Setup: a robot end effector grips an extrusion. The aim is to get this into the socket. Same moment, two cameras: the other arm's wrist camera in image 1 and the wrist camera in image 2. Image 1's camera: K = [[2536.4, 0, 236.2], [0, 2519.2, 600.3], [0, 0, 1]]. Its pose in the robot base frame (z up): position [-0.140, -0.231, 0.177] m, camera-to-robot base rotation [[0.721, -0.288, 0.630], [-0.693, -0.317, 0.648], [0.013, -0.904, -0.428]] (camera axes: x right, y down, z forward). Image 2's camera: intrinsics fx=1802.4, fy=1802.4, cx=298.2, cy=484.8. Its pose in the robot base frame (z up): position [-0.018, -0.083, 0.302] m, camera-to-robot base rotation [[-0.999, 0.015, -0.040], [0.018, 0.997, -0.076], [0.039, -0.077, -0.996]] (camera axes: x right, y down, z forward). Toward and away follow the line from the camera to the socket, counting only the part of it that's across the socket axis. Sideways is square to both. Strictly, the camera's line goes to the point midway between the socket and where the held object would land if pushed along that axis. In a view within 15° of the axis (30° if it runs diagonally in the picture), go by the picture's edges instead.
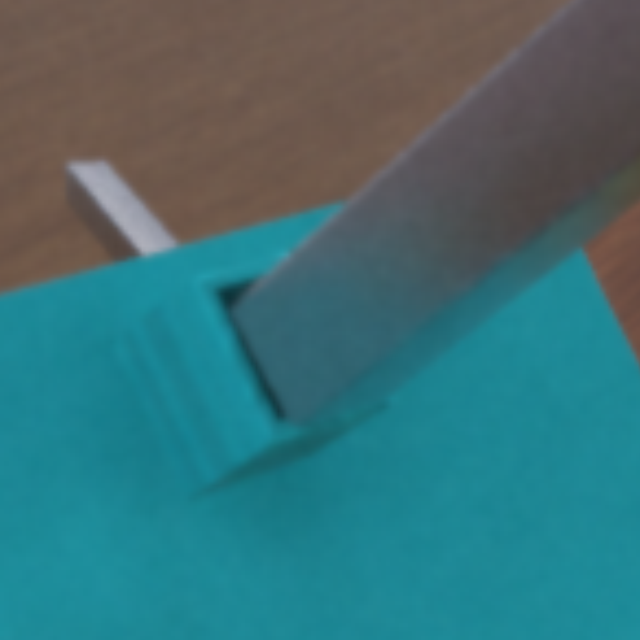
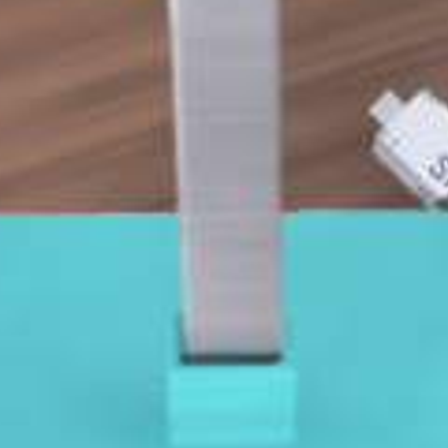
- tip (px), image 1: [311, 352]
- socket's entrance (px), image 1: [298, 338]
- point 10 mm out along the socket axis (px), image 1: [381, 278]
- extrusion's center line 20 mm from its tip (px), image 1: [480, 210]
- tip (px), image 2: [233, 325]
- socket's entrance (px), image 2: [231, 339]
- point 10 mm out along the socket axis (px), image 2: [230, 252]
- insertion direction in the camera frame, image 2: [-0.01, 0.82, 0.57]
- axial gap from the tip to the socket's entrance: 0.8 mm
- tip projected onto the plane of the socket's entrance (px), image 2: [233, 332]
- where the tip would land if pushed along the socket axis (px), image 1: [304, 356]
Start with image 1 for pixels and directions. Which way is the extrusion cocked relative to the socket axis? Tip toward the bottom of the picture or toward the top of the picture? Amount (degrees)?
3° down
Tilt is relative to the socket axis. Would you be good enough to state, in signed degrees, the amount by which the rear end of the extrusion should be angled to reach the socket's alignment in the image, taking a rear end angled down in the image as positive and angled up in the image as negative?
+3°
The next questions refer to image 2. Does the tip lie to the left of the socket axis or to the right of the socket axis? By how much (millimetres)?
0.3 mm right
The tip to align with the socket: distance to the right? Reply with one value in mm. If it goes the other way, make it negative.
-0.3
